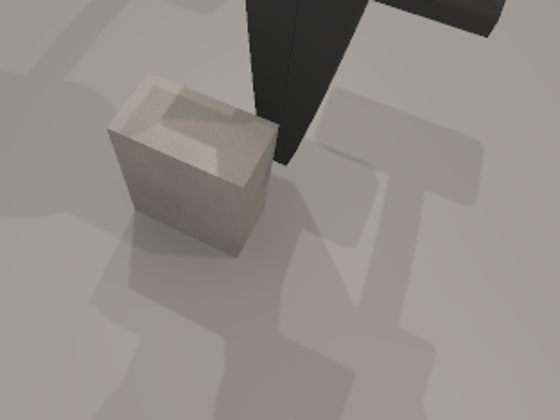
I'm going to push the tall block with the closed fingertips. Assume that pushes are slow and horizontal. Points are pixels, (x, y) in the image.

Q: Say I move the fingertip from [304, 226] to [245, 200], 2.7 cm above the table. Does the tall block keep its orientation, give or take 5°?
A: Yes
